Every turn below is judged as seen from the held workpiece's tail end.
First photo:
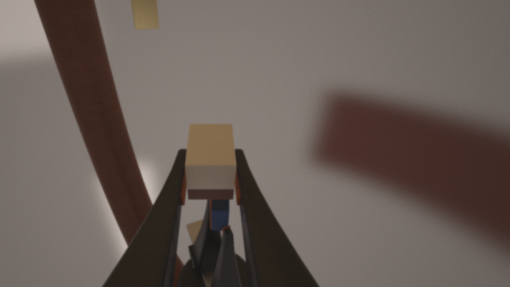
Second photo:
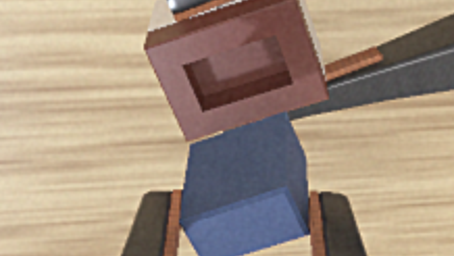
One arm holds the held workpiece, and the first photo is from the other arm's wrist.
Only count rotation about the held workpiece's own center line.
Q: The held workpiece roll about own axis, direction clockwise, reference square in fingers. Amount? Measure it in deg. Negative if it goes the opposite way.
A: -24
